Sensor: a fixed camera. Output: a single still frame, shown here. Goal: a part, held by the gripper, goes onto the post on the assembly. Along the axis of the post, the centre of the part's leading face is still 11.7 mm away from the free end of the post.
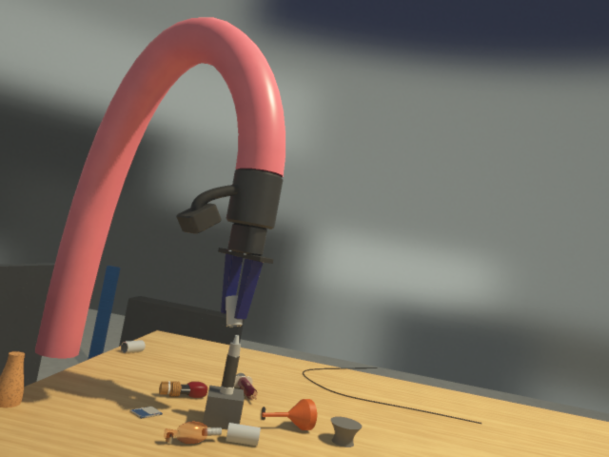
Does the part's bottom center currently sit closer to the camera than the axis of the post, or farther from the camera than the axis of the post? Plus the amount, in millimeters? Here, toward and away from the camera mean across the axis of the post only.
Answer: Unclear from this view: probably between 15.0 mm closer and 12.0 mm farther. I'd look again from closer, or from another side.
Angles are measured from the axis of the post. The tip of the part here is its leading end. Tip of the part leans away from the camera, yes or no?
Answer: No
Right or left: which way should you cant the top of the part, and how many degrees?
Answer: Right, 13 degrees
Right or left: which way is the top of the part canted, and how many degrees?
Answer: Left, 13 degrees
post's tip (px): (237, 335)
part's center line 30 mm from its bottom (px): (233, 302)
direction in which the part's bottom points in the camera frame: [0.09, 0.94, -0.32]
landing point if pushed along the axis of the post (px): (232, 334)
